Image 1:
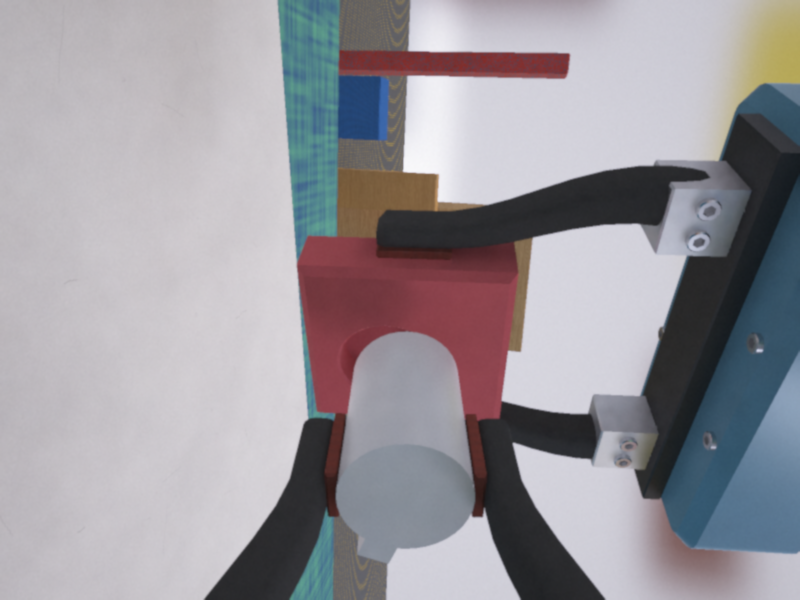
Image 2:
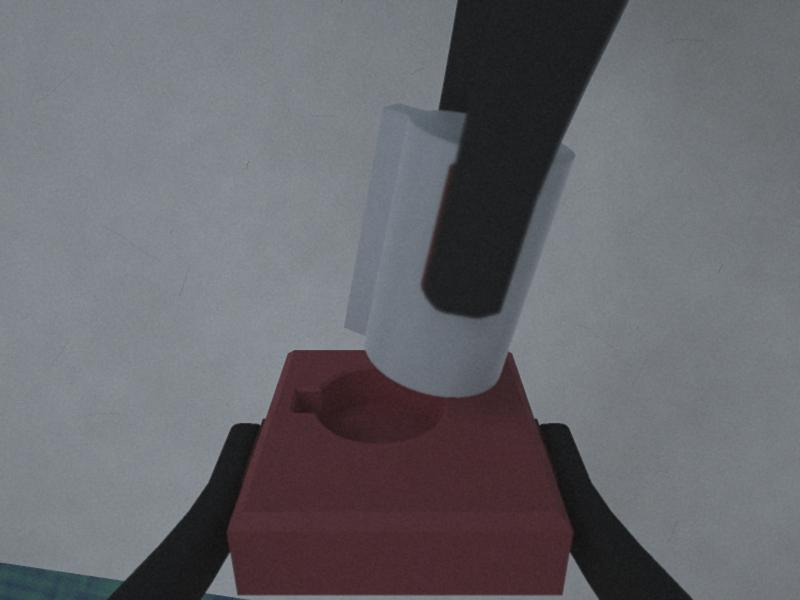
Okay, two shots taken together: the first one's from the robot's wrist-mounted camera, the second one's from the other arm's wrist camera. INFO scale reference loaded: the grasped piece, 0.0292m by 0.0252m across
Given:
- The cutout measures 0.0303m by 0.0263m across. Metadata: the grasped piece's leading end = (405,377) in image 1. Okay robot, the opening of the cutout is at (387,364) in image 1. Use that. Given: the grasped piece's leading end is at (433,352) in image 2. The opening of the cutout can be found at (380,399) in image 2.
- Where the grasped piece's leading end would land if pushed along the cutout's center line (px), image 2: (431,417)
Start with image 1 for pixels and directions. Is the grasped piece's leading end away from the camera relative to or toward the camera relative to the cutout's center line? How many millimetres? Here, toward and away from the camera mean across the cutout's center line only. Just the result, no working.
Toward, 10.5 mm
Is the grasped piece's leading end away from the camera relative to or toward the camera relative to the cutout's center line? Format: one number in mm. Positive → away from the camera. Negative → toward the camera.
-10.5
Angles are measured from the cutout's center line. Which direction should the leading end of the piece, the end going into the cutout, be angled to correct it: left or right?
right
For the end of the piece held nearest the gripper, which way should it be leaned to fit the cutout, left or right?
left
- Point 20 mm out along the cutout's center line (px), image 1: (379,420)
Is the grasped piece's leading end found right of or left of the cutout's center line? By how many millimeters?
Right, 5.1 mm
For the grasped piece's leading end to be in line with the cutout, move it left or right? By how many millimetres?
Left, 5.1 mm
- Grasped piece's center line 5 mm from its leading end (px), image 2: (439,329)
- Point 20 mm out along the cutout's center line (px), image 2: (379,310)
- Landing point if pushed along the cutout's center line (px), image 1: (409,338)
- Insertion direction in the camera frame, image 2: [0.00, 0.91, 0.42]
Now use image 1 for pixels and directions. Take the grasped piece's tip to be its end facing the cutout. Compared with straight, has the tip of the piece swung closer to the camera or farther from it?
farther
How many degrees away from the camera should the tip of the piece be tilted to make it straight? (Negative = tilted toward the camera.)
-12°
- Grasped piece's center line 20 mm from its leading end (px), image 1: (405,429)
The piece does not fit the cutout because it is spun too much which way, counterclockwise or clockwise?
clockwise
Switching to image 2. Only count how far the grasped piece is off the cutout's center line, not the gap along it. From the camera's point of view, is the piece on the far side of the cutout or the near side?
The near side
